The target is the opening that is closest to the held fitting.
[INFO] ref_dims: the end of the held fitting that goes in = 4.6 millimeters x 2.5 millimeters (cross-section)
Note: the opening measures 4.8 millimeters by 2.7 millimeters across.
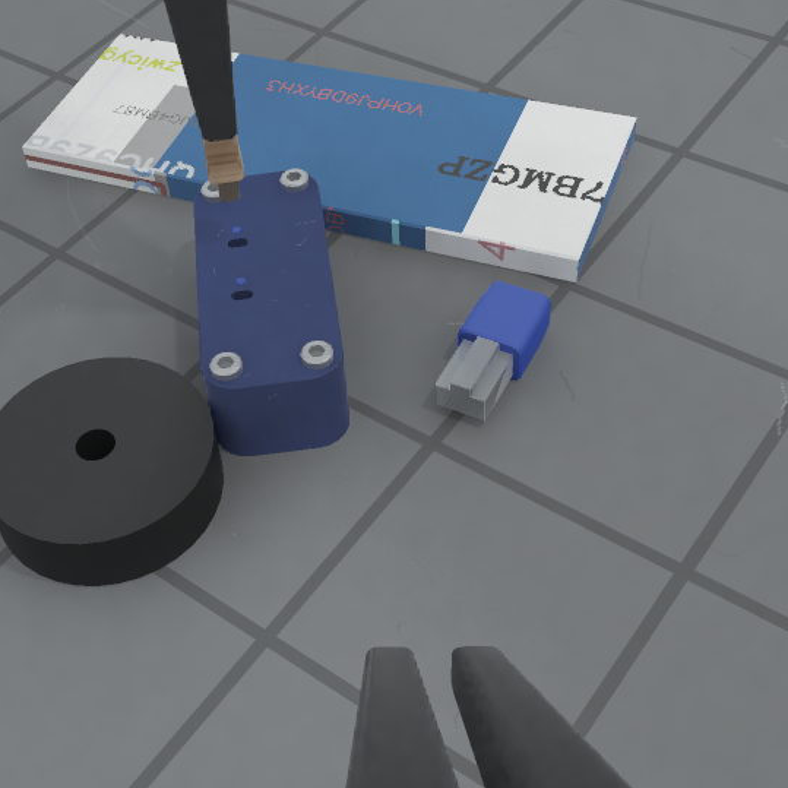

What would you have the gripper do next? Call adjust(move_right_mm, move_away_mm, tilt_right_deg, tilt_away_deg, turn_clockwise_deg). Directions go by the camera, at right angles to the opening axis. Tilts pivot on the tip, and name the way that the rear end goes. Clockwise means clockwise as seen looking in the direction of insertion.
adjust(0.0, 0.0, 0, 0, 0)

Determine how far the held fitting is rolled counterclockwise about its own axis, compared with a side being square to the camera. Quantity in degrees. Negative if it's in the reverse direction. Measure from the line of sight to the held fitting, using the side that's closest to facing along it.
-3.5

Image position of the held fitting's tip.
(230, 197)

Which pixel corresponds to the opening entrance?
(237, 242)

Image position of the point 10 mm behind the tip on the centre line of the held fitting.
(223, 161)

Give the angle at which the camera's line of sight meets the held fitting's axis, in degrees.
50.8 deg

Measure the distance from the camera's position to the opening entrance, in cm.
29.2 cm

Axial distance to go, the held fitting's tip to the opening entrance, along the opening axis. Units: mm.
13.4 mm

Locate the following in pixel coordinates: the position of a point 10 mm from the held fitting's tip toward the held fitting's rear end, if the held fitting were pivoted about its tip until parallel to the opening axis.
(223, 161)

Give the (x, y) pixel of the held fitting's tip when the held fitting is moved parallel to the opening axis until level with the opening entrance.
(237, 242)
